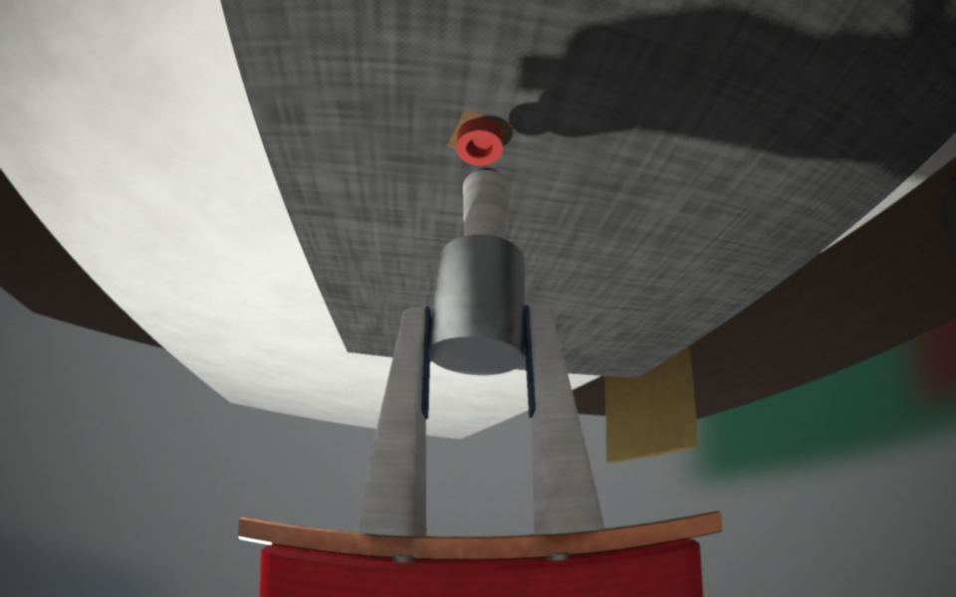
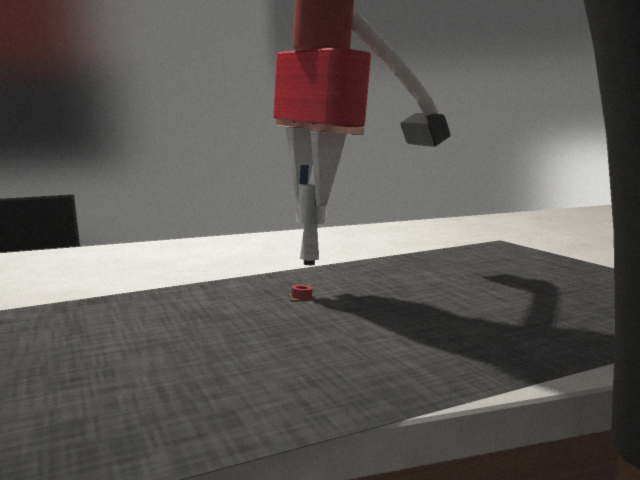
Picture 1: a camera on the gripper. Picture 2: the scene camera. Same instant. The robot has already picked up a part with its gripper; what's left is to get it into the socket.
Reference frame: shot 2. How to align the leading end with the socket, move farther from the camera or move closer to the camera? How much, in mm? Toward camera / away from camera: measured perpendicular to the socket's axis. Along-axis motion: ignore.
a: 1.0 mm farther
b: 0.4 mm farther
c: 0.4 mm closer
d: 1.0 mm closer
a
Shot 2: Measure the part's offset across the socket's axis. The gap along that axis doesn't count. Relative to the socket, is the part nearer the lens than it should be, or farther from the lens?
Nearer
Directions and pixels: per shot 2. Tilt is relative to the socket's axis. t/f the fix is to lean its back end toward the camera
true
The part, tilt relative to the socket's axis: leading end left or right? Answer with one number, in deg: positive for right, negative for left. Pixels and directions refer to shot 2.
1
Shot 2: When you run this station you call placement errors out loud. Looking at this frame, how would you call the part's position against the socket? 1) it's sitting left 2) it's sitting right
2
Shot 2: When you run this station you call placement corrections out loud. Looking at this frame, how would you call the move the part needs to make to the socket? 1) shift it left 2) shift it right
1
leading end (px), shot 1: [488, 177]
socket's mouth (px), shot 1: [479, 148]
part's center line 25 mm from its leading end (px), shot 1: [484, 227]
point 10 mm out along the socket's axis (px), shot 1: [479, 164]
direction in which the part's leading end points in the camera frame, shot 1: [0.06, -0.85, 0.52]
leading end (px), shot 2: [309, 264]
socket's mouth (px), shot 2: [302, 287]
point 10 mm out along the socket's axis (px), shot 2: [302, 276]
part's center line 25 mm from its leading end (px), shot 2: [310, 237]
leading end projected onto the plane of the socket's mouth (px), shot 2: [307, 287]
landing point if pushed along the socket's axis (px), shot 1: [488, 141]
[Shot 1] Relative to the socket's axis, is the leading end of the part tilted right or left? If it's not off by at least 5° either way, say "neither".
neither
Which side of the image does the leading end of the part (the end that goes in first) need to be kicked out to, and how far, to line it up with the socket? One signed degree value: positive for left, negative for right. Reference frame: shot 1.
2°
